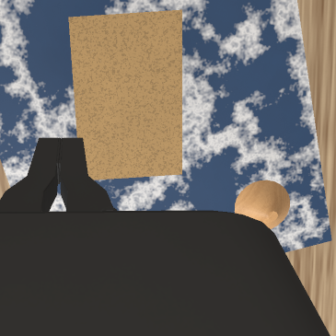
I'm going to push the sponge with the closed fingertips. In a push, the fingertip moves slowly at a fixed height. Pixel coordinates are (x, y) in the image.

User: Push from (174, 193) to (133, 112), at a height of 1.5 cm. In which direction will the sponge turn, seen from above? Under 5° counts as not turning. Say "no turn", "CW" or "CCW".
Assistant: no turn
